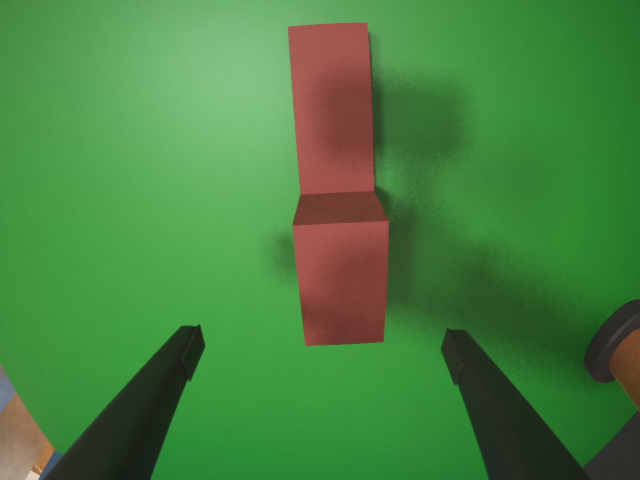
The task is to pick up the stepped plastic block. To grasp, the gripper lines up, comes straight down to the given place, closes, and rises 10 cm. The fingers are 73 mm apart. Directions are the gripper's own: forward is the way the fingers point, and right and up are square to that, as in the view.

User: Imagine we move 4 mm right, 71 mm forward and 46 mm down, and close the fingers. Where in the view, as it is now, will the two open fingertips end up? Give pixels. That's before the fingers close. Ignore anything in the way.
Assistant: (265, 316) and (397, 318)

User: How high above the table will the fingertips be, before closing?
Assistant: 24 mm

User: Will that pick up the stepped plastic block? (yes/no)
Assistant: no
